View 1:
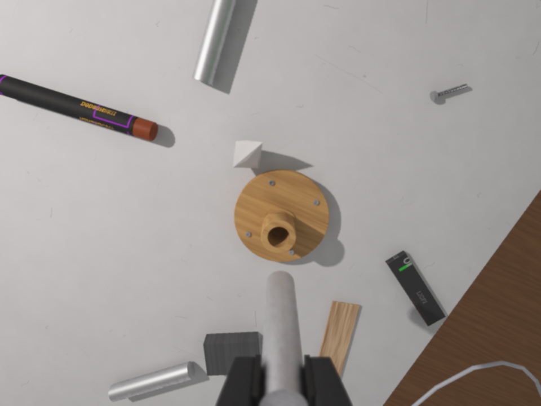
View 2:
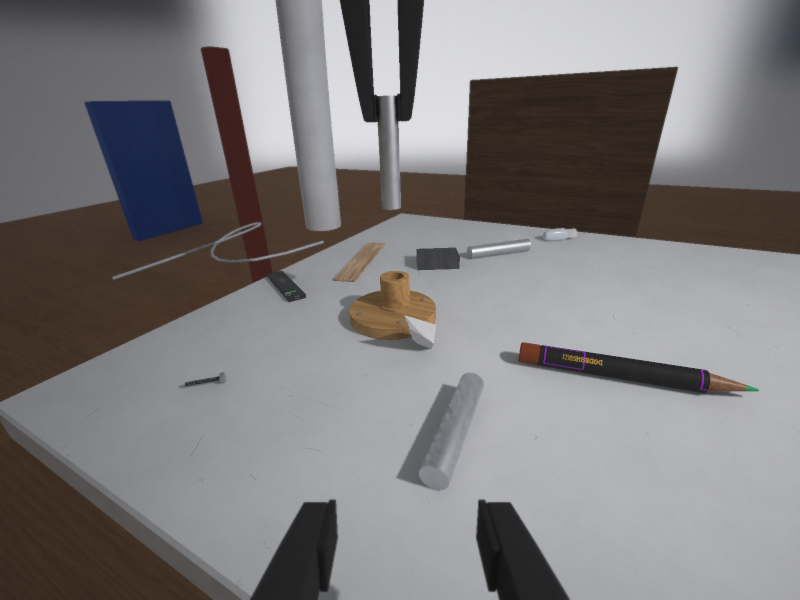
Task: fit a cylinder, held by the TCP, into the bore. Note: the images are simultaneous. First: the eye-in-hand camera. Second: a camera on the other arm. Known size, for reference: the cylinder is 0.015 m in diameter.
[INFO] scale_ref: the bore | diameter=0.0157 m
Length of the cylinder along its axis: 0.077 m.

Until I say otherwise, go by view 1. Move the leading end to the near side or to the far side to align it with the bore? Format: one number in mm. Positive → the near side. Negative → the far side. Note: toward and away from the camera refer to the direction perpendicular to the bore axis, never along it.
4.8
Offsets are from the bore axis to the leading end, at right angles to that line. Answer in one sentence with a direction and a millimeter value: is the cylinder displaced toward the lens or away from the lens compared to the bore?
It is displaced 4.8 mm away from the lens.
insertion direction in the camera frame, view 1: [0.00, -0.26, 0.97]
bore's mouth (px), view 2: [394, 276]
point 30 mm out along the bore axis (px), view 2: [393, 241]
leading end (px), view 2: [391, 207]
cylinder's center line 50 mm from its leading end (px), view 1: [282, 348]
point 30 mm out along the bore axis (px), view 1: [279, 255]
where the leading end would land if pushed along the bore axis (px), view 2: [394, 273]
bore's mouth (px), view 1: [278, 237]
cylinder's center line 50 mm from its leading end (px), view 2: [388, 137]
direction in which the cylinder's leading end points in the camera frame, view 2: [0.03, 0.88, 0.46]
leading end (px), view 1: [280, 283]
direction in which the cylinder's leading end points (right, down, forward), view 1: [0.00, -0.26, 0.97]
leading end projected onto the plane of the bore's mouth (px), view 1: [279, 243]
